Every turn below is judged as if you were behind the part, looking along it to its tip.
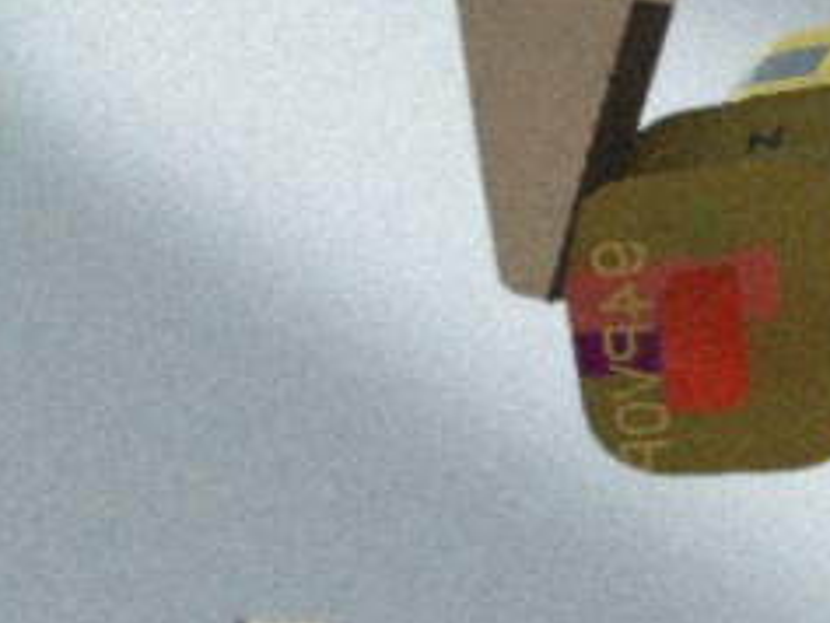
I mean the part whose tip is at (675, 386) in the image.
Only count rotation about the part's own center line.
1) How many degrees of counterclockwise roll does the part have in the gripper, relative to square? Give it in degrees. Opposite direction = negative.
-20
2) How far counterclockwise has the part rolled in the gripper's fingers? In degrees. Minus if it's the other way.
-20
